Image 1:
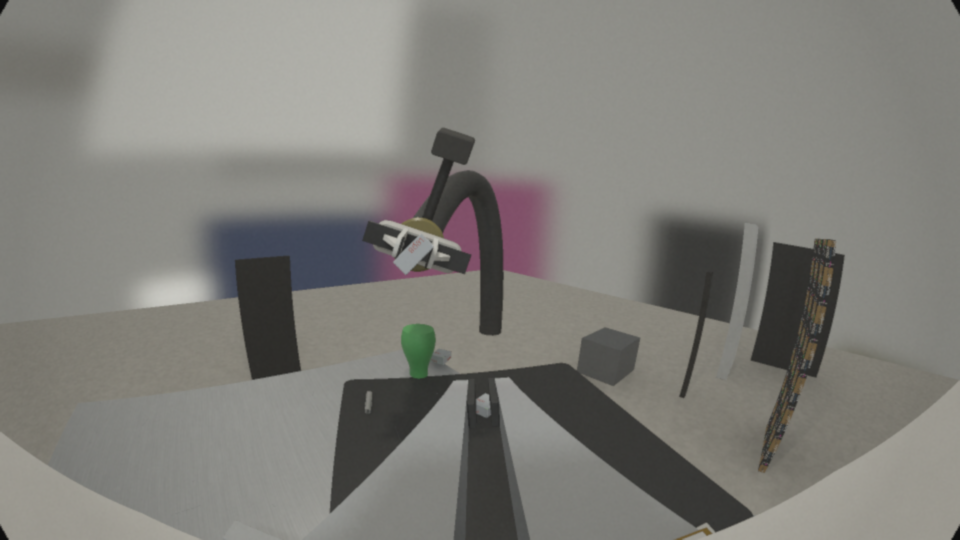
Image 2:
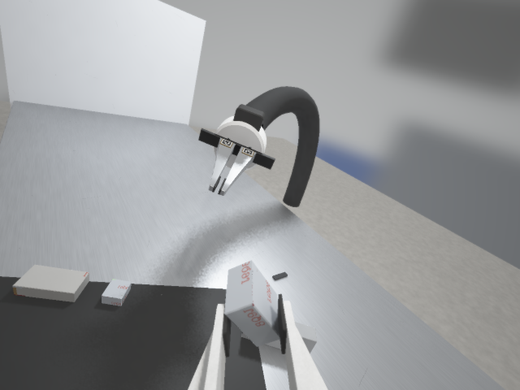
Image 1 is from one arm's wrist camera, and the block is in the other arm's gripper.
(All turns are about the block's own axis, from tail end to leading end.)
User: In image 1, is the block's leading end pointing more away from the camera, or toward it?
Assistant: toward
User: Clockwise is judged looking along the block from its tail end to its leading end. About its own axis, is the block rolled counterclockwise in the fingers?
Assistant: yes
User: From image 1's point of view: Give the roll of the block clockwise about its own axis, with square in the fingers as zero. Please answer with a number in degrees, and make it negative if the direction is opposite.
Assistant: +26.6
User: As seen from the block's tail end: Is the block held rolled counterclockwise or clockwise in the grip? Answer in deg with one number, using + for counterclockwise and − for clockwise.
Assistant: +26.6
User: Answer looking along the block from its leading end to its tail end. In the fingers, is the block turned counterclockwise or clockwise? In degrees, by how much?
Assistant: clockwise, 26.6°
